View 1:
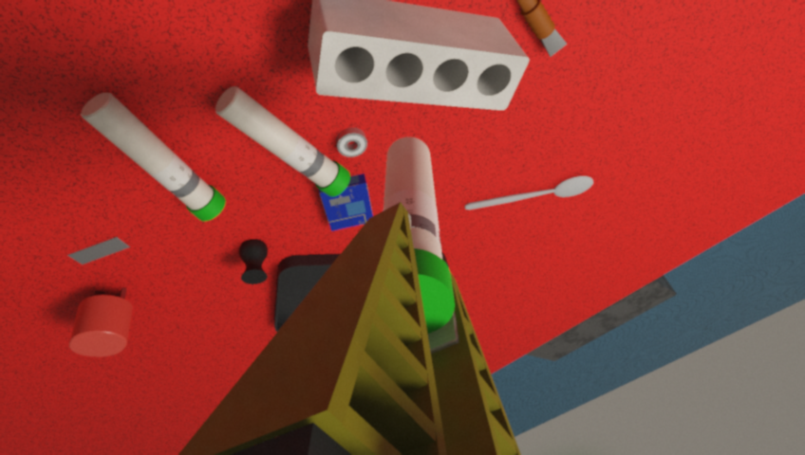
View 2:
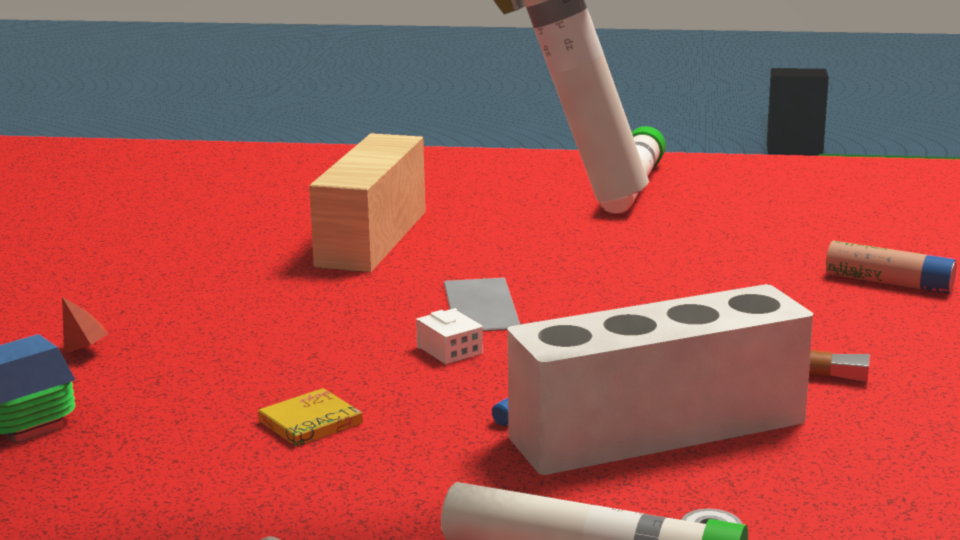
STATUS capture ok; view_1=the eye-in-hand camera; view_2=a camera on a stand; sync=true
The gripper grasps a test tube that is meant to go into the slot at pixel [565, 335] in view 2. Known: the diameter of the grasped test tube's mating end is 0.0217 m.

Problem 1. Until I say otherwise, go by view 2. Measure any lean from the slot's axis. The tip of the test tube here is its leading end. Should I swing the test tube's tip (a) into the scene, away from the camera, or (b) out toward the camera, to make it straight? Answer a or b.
a
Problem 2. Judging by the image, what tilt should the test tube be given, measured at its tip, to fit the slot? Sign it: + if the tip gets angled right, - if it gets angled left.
-20.3°
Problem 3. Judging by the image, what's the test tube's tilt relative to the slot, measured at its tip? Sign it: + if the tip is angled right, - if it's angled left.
20.3°
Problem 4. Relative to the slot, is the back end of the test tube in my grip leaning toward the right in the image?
No
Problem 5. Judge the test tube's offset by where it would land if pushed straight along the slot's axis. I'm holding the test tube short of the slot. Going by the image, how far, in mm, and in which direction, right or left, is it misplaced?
22.6 mm, right
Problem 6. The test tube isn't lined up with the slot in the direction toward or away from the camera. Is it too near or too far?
Too near
